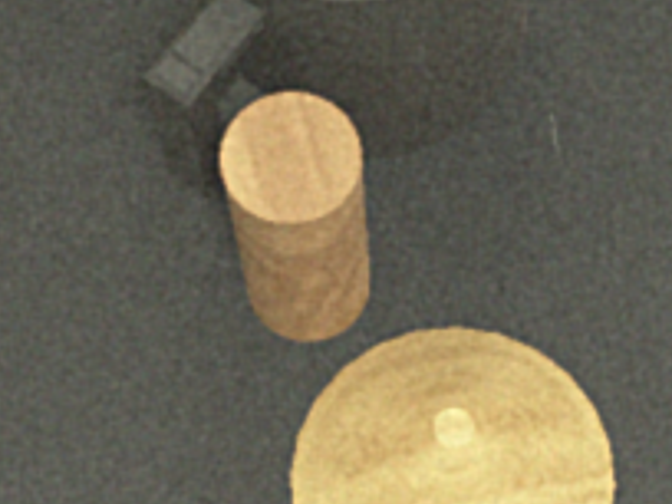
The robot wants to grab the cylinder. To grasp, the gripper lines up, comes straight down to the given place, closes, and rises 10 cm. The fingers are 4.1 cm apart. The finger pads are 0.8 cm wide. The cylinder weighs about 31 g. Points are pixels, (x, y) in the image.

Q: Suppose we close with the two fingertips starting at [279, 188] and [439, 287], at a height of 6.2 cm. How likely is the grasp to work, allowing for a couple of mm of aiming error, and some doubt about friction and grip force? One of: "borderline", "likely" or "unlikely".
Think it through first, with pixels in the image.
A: Way in: a finger hits the cylinder at [267, 175].
Answer: unlikely
